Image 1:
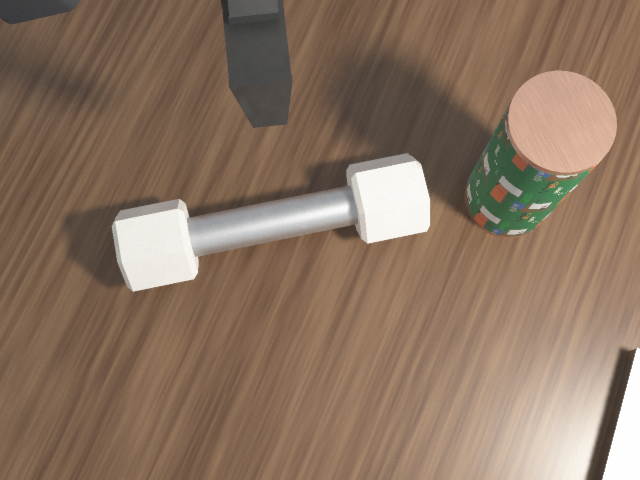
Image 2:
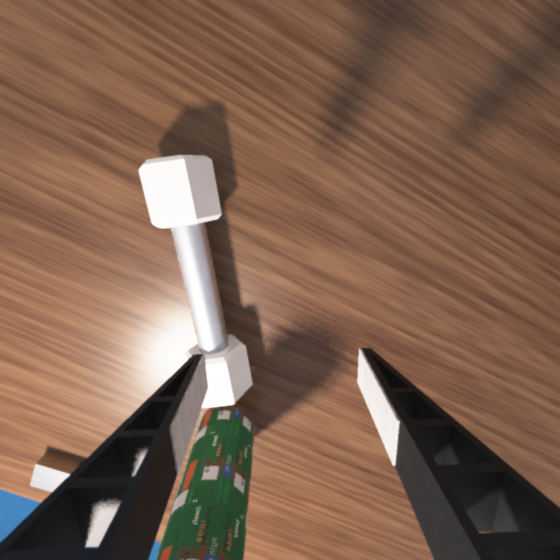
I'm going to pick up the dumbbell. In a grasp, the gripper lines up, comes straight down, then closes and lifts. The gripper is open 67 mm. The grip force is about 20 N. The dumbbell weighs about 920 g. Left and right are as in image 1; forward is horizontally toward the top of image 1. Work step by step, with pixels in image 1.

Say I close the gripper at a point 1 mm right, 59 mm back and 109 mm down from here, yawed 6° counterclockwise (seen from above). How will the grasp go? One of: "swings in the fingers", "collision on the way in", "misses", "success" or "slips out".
Open fingertips: [261, 170] and [284, 274]
Their height above the table: 16 mm
Way in: clear.
The fingers overlap it by 18 mm from their tips.
Width at the pads: 23 mm
Once gripped, the pads press on it head-on.
Weight: about 920 g
Center of mass: [272, 221], 0 mm horizontally from the middle of where it's gripped
The pads can hold that.
Answer: success
